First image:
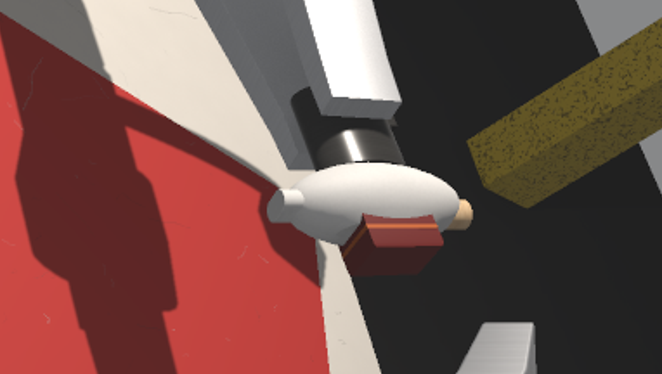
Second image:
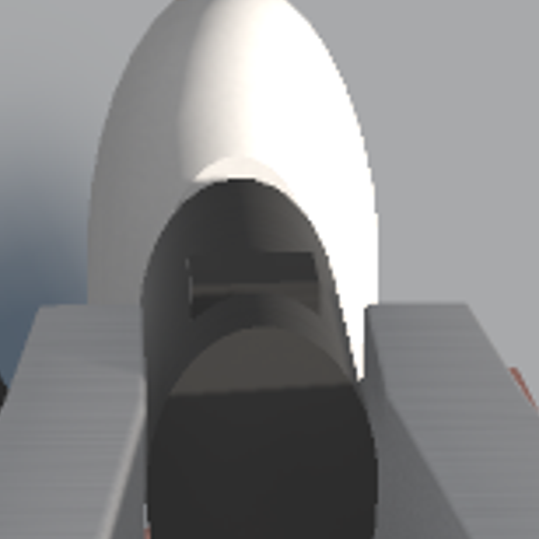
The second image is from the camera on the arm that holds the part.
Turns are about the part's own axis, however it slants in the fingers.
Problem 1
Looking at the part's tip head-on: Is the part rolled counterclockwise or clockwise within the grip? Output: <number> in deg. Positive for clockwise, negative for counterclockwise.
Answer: 2
